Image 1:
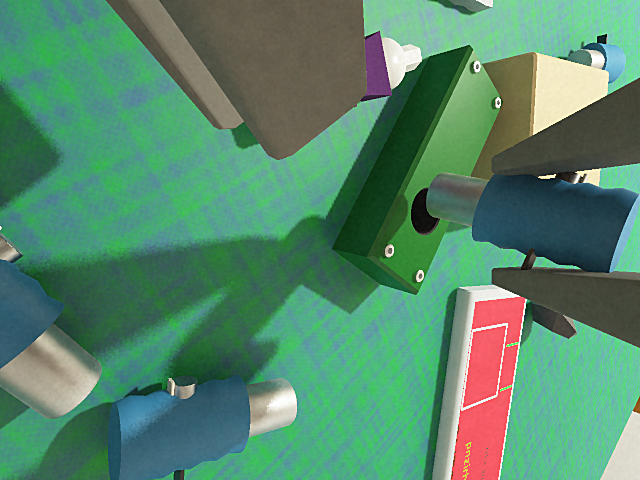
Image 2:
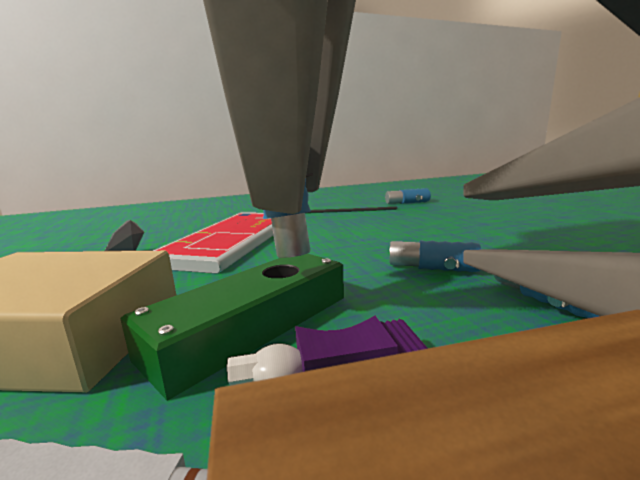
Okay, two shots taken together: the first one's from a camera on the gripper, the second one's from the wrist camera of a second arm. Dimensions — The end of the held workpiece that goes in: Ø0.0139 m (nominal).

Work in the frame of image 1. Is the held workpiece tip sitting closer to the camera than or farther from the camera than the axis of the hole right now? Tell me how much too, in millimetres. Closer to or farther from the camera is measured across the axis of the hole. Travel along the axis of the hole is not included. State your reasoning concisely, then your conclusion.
Image 1: leading end at (437, 194), hole at (426, 211)
Image 2: leading end at (294, 254), hole at (280, 271)
Let g be the gap along the axis, d the offset away from image 1's camera, and s the offset downward in image 1
s ≈ -5.7 mm
In image 1 it looks 2.8 mm out along the axis: 0.79 g + 0.61 d + 0.02 s = 2.8
In image 2 it looks 5.9 mm across the axis (right is positive): -0.94 d + 0.35 s = 5.9
Solving: g = 10.2 mm, d = -8.4 mm
Answer: Closer, 8.4 mm
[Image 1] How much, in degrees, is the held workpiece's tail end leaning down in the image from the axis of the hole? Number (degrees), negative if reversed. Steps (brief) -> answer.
Leading end at (437, 194)
30 mm back along its center line: (542, 217)
If it were straight, that would be at (539, 199)
The difference has a component of 17.6 px down in the image
At about 3.99 px/mm, that's 17.6 / 3.99 = 4.4 mm
Its tail end leans asin(4.4 / 30) = 8° that way, so its leading end points up in the image
Answer: 8
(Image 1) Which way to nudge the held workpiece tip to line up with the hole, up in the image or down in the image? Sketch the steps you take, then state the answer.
Leading end at (437, 194), hole at (426, 211)
Gap along the axis ≈ 10.1 mm
Pushed straight in, it lands at (412, 193)
Its miss has a component of 17.0 px up in the image
Scale that way ≈ 3.0 px/mm
Offset = 17.0 / 3.0 = 5.7 mm
Answer: Down
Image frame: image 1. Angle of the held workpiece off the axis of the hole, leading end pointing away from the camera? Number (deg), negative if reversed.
-8
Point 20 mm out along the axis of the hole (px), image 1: (480, 216)
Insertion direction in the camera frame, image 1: [-0.60, -0.13, 0.79]
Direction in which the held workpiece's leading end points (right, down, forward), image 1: [-0.70, -0.27, 0.66]
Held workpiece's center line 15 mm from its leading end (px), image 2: (288, 218)
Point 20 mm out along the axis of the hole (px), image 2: (277, 227)
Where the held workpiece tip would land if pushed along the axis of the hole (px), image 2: (295, 277)
